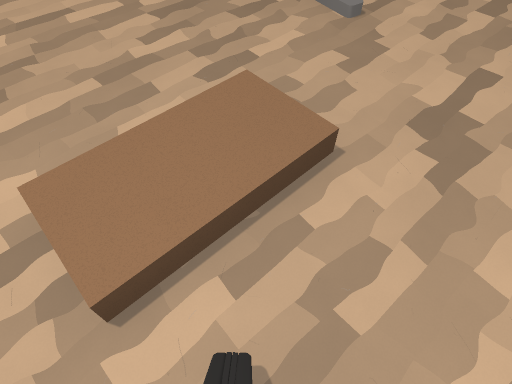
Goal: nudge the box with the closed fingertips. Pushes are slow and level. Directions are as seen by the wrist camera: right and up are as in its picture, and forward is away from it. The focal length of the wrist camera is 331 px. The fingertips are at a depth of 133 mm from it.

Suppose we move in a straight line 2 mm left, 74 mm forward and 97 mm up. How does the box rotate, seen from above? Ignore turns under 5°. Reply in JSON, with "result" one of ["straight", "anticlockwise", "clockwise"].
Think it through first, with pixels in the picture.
The push goes from (232, 356) to (237, 142).
In the picture, it goes mostly up.
The center of mass is at (192, 167). Projected to the push's height, it's at (191, 162).
The push's line passes right of the center of mass.
Pushing up, right of the center of mass, turns it counterclockwise.
Answer: {"result": "anticlockwise"}

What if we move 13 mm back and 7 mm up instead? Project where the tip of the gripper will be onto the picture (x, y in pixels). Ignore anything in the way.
(231, 356)

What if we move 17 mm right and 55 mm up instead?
(275, 220)
